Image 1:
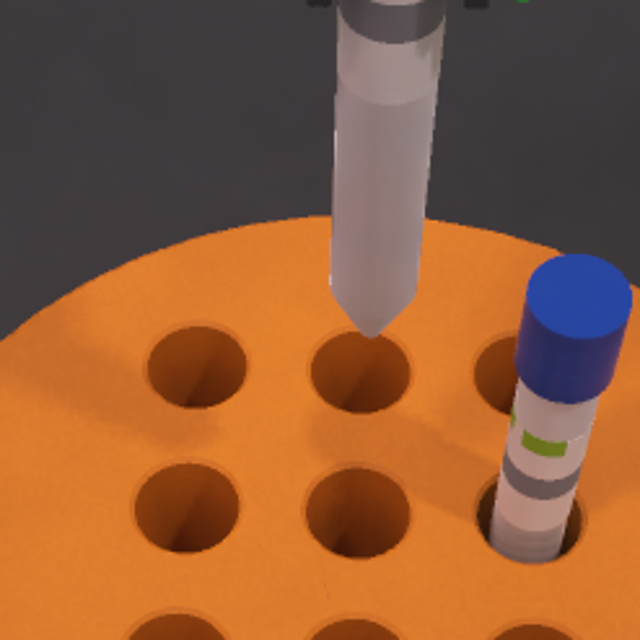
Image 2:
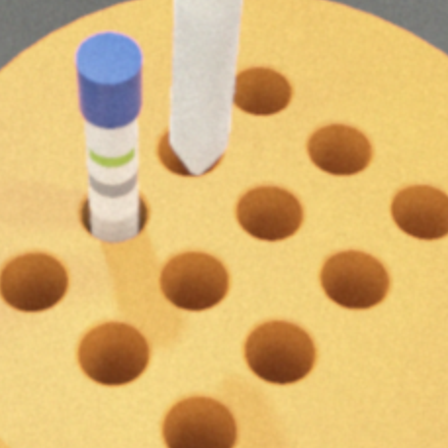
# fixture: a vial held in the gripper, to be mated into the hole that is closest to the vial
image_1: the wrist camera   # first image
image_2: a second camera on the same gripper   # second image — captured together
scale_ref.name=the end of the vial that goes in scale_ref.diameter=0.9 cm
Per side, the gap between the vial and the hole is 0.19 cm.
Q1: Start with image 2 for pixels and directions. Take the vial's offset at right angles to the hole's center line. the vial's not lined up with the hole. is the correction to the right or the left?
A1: to the right
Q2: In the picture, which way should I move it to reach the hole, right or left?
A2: right
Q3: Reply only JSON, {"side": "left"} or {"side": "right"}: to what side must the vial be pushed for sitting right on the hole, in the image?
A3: {"side": "right"}
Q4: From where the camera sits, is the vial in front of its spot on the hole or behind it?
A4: in front
